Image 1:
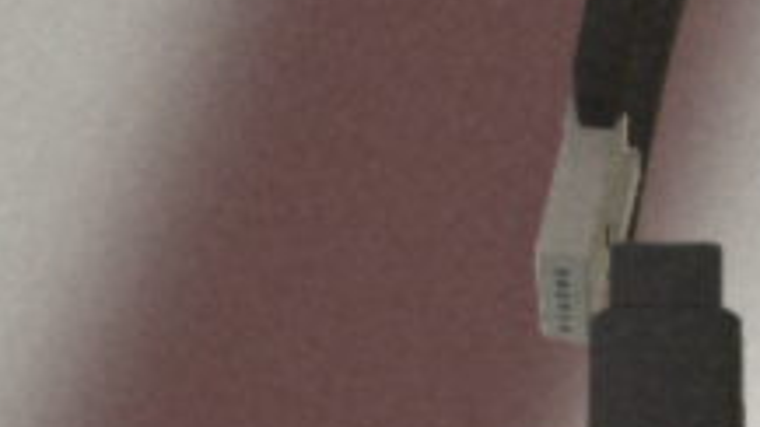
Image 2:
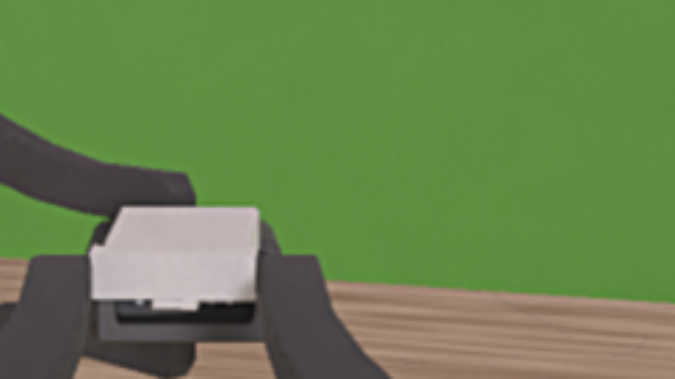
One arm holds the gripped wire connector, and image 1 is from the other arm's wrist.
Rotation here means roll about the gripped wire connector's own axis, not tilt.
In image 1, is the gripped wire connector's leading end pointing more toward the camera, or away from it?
toward
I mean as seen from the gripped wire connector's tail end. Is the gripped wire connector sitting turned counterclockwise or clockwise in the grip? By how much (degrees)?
2° counterclockwise
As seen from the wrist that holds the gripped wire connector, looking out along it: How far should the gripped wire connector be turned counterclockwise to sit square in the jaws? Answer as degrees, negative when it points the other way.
-2
